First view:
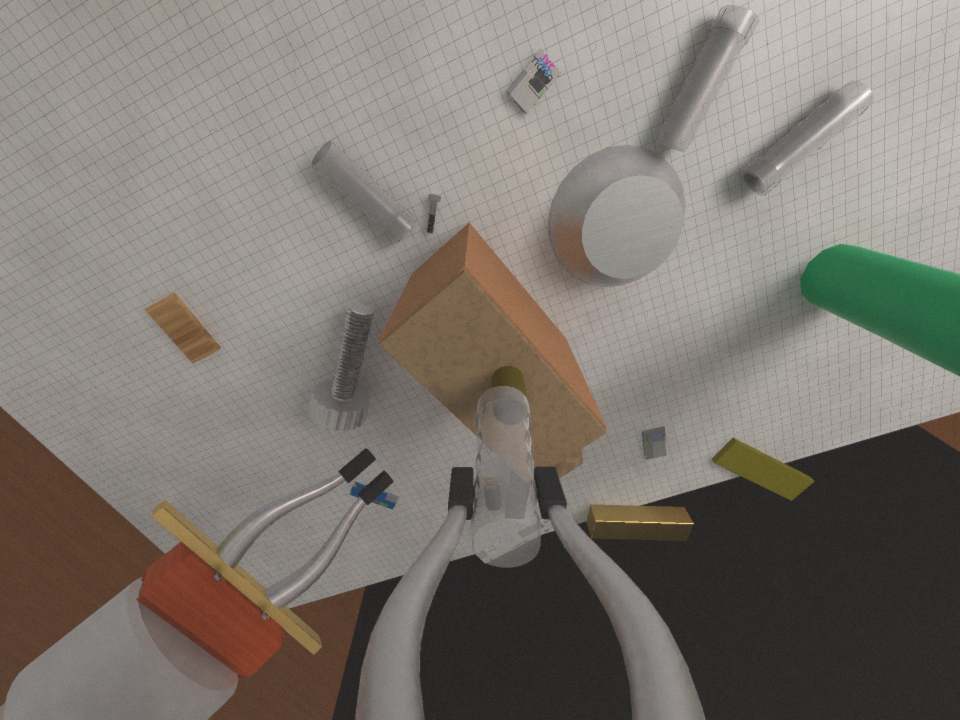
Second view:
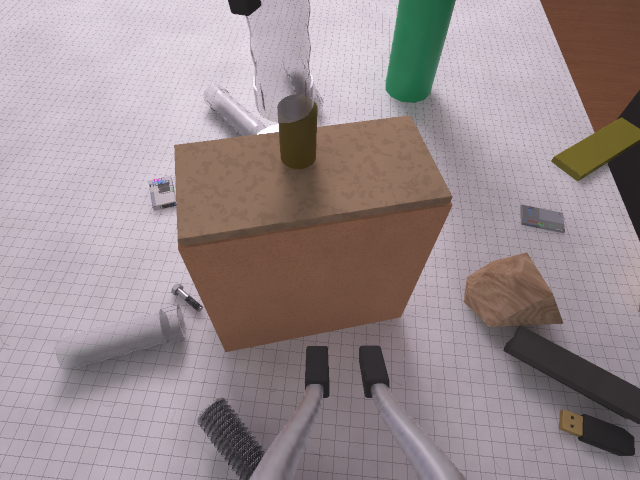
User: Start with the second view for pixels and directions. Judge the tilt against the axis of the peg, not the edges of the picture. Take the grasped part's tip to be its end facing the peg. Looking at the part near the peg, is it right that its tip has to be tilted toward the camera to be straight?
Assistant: Yes

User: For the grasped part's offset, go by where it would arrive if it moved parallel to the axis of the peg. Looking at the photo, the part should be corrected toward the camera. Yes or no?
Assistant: No

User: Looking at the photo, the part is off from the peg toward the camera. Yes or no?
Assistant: Yes

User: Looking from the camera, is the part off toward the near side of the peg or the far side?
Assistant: Near side

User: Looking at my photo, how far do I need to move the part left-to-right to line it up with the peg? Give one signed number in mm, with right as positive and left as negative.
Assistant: +5 mm

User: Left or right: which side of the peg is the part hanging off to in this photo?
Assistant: left

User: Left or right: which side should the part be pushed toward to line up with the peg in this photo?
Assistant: right
